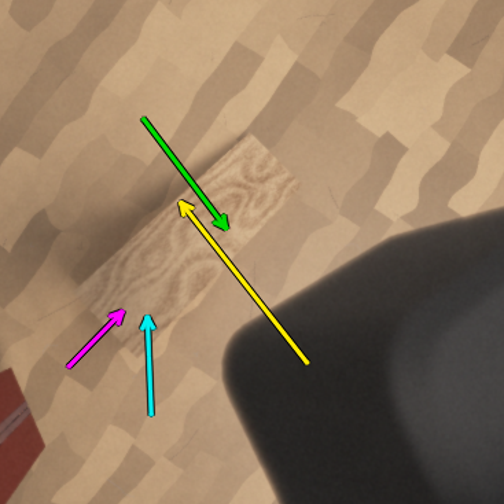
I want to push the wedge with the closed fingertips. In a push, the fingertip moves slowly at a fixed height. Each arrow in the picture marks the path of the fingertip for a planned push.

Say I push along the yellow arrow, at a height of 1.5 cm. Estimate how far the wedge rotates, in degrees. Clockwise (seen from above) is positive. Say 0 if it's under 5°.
-52
